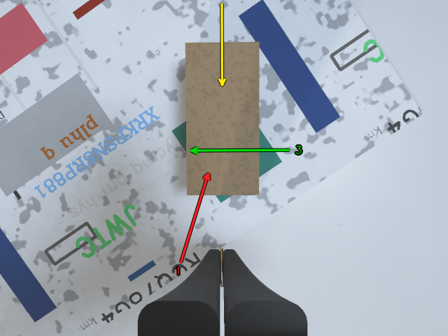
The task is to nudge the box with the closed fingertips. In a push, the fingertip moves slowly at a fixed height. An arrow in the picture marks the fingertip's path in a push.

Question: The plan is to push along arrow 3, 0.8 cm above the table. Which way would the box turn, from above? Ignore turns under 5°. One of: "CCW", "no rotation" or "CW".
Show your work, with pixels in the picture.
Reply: The push goes from (288, 149) to (191, 150).
In the picture, it goes mostly left.
The center of mass is at (222, 123).
The push's line passes below the center of mass.
Pushing left, below the center of mass, turns it clockwise.
Answer: CW
